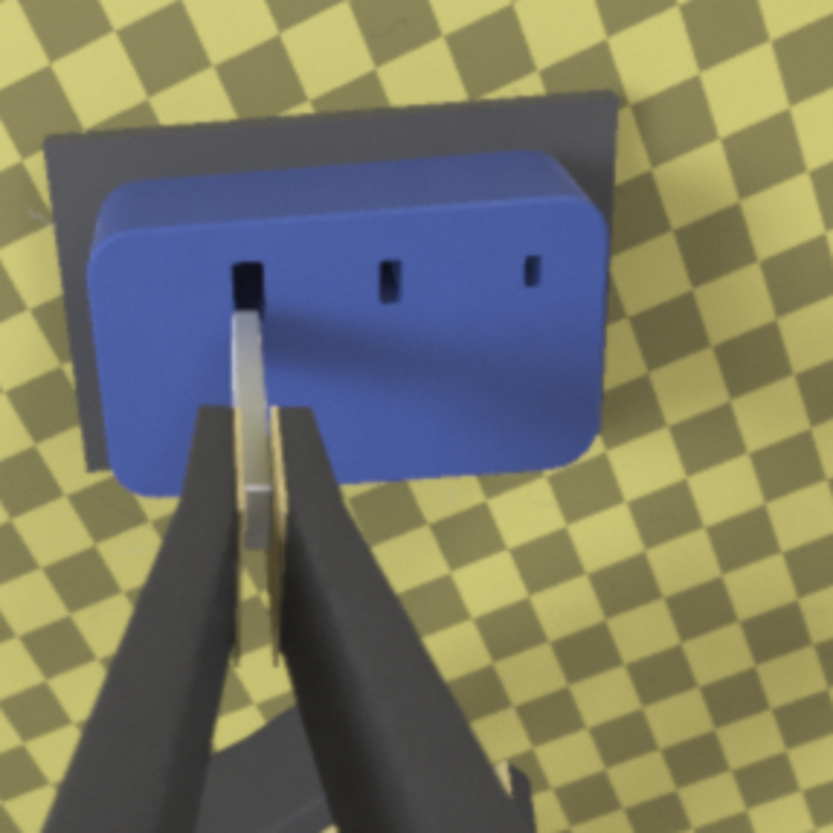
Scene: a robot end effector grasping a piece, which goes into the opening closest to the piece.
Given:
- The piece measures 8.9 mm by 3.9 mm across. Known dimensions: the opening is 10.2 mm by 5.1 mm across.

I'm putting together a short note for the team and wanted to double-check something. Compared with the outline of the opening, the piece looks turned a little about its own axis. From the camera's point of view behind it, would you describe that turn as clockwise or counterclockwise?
Clockwise

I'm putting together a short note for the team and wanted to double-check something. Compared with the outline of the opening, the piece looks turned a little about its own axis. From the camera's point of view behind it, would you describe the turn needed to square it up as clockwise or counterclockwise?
Counterclockwise

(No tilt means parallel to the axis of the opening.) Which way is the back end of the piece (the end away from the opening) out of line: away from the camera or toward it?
Away from the camera

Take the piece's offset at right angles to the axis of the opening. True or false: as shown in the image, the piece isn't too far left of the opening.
False

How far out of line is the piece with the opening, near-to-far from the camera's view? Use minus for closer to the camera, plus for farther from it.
+6.2 mm
